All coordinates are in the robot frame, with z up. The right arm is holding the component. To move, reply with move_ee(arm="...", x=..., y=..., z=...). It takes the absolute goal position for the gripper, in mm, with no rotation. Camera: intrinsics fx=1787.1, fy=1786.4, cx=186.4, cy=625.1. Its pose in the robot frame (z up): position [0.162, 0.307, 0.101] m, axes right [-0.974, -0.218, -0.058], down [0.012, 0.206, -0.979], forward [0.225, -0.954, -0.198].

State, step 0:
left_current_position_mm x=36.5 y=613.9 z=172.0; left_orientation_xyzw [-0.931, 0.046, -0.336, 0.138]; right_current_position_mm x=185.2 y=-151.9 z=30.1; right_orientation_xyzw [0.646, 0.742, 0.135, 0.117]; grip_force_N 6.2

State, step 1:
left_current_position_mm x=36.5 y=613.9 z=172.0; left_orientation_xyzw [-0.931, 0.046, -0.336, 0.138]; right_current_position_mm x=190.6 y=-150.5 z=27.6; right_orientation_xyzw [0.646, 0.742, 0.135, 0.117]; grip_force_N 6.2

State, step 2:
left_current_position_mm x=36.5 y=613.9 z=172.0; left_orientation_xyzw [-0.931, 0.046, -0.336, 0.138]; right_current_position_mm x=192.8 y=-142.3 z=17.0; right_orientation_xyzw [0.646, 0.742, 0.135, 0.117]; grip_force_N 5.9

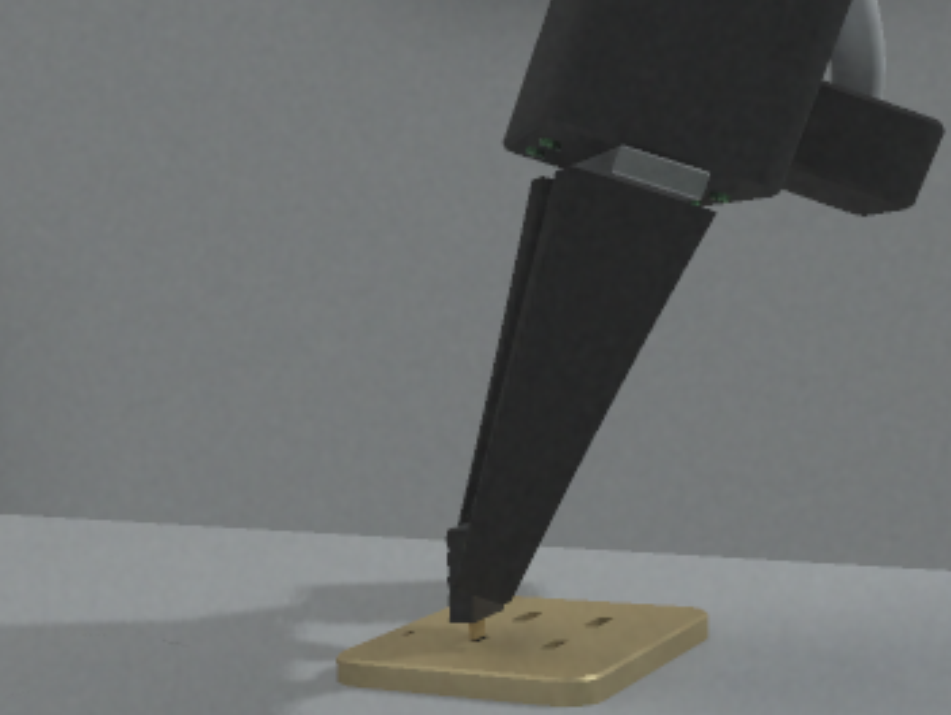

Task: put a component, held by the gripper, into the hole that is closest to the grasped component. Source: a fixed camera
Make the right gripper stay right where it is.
move_ee(arm="right", x=192.8, y=-142.3, z=17.0)
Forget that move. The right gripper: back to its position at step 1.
move_ee(arm="right", x=190.6, y=-150.5, z=27.6)
